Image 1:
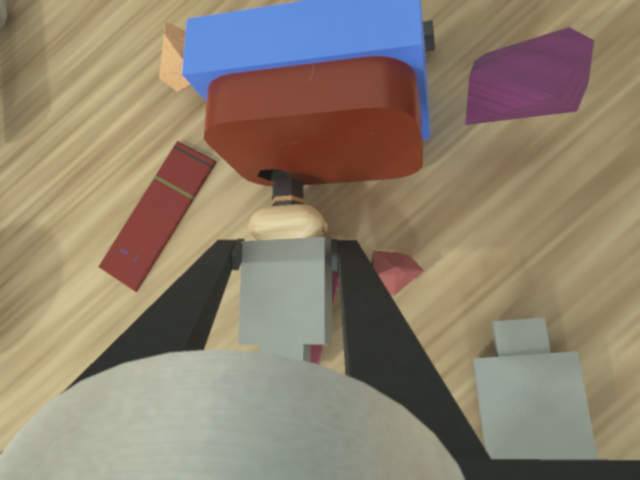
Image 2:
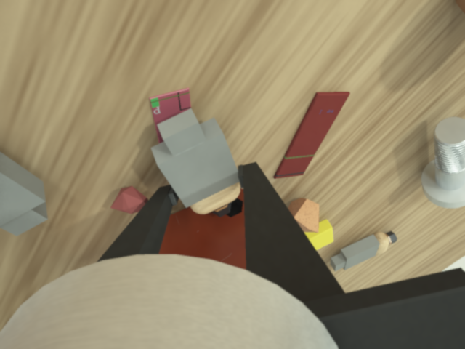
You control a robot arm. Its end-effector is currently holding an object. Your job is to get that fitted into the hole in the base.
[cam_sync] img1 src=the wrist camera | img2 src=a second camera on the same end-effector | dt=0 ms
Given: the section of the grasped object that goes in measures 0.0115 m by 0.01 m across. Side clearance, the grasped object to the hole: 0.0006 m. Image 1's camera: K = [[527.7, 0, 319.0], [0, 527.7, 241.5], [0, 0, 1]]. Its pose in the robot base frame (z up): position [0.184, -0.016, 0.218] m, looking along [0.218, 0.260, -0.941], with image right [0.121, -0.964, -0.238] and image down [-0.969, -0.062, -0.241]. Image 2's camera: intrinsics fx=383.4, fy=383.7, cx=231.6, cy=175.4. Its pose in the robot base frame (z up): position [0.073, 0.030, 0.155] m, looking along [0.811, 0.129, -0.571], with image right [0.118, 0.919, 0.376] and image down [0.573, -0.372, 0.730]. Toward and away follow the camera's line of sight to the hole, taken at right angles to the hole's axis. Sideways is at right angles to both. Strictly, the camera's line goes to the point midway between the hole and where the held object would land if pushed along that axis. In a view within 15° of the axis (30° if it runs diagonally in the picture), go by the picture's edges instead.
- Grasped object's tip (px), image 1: (288, 182)
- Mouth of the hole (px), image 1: (274, 175)
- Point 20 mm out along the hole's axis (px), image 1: (271, 229)
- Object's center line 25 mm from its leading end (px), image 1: (286, 252)
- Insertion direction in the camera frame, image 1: [0.02, -0.97, 0.24]
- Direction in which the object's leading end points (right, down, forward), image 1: [0.00, -0.98, 0.21]
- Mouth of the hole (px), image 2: (232, 206)
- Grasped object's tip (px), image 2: (221, 207)
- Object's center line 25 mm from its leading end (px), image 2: (208, 181)
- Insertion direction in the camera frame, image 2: [0.21, 0.53, 0.82]
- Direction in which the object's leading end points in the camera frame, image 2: [0.24, 0.55, 0.80]
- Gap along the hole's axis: 3.2 mm
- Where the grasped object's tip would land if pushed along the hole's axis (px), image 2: (223, 210)
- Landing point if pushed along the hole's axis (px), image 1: (288, 174)
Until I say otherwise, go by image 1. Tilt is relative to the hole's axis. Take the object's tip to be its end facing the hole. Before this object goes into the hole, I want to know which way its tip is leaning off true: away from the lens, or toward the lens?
Toward the lens
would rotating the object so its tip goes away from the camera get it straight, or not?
yes
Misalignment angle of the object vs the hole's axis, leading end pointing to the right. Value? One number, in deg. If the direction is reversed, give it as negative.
-1
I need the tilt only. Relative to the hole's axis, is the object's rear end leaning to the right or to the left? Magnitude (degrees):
1° right
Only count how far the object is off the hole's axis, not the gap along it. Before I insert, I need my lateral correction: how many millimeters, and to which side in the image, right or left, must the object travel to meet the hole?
5.0 mm, left
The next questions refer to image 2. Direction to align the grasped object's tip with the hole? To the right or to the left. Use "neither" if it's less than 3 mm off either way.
Right
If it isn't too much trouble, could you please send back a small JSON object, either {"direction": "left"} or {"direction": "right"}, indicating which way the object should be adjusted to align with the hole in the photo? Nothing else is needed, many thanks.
{"direction": "right"}
